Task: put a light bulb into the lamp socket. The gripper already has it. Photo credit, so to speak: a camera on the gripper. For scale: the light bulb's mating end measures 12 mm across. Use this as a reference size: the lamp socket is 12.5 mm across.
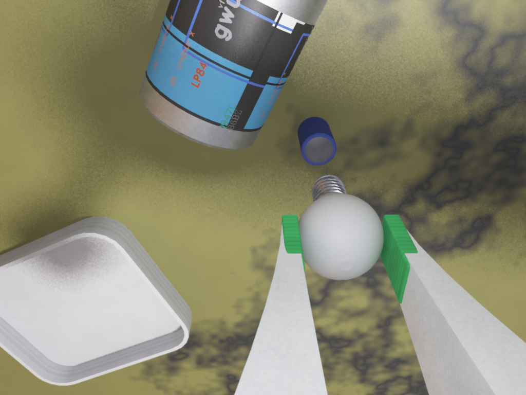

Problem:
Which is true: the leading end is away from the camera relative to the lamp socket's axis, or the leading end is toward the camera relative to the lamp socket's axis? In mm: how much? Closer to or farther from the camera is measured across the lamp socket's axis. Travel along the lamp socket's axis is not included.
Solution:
toward, 4 mm
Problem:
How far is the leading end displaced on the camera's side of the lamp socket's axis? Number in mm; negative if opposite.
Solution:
4
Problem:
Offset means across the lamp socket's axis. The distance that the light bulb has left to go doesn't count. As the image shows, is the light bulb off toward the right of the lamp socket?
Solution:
No
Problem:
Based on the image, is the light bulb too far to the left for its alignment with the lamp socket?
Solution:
Yes
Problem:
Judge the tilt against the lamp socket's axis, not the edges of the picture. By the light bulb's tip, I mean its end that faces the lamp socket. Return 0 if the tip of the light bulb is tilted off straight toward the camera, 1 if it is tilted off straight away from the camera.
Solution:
0
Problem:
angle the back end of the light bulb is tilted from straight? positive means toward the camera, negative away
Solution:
-2°
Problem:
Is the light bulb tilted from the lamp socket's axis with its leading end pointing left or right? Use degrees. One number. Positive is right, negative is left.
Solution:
1
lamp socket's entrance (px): (319, 149)
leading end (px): (327, 188)
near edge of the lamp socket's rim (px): (315, 137)
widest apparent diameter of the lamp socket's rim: 29 px
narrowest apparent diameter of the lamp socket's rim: 25 px
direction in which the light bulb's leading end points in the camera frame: [0.00, -0.55, 0.83]
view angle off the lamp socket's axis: 26 degrees
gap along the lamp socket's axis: 39 mm
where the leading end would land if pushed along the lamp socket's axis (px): (314, 143)
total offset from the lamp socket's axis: 4 mm
